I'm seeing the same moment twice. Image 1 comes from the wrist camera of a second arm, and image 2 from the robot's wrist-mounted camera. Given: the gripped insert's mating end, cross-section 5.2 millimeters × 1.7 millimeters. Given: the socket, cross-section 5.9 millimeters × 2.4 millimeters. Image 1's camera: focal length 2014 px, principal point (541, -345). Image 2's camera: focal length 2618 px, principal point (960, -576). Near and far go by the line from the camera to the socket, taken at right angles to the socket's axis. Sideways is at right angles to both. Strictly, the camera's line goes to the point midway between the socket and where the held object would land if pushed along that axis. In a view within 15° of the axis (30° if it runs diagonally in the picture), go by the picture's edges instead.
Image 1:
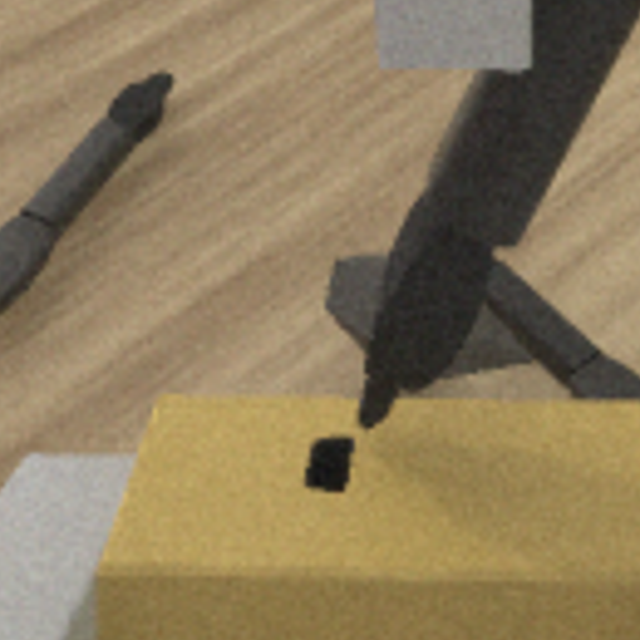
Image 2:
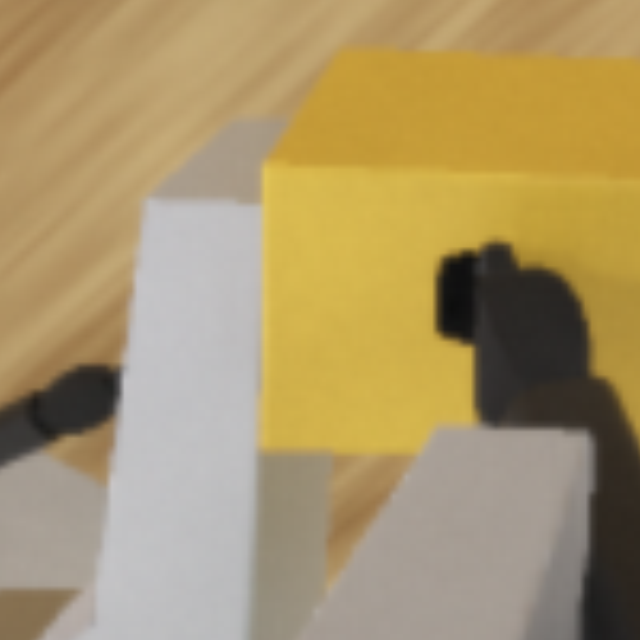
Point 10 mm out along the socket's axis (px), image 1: (328, 314)

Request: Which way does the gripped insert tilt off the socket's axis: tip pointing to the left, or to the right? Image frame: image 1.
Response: Left
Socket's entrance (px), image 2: (458, 297)
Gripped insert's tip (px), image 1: (364, 412)

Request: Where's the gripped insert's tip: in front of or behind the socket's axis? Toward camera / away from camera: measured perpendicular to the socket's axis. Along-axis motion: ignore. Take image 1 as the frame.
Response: Behind

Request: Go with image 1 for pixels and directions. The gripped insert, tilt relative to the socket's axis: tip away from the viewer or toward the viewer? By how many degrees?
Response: Away, 12°

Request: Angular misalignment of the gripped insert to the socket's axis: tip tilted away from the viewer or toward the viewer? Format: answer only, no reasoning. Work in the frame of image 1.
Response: Away
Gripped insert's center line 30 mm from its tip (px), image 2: (623, 591)
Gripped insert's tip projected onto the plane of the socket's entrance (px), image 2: (490, 250)
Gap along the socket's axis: 2 mm
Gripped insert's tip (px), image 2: (486, 262)
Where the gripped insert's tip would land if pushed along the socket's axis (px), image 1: (365, 435)
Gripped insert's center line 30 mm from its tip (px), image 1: (559, 36)
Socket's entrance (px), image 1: (329, 463)
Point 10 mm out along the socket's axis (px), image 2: (425, 375)
